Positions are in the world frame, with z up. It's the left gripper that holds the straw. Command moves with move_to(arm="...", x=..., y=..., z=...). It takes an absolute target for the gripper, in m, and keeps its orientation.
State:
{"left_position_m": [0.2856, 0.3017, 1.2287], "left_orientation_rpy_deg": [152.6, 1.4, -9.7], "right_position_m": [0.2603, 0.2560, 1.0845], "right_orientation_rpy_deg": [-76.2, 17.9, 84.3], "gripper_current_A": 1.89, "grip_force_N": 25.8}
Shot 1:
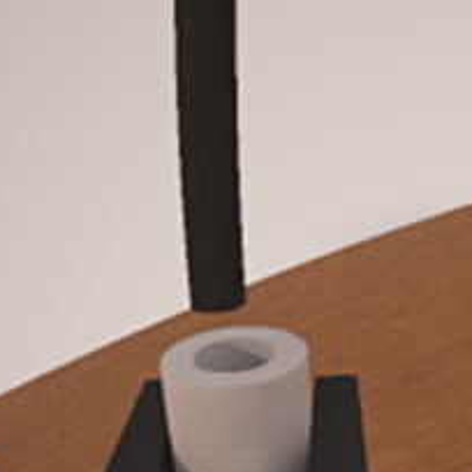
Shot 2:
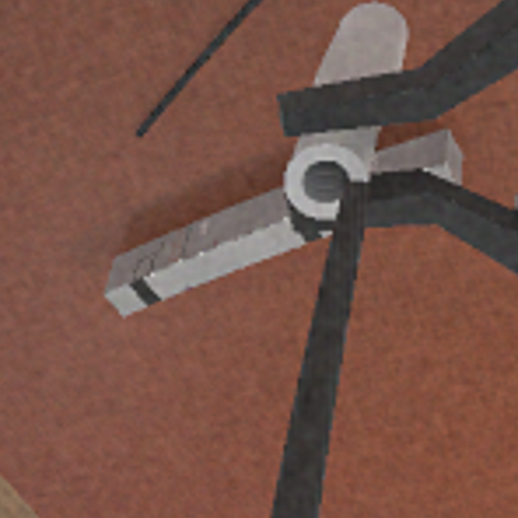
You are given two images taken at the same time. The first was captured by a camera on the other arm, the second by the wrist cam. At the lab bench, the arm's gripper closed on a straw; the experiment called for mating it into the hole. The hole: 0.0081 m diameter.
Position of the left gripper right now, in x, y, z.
[0.2856, 0.3017, 1.2287]
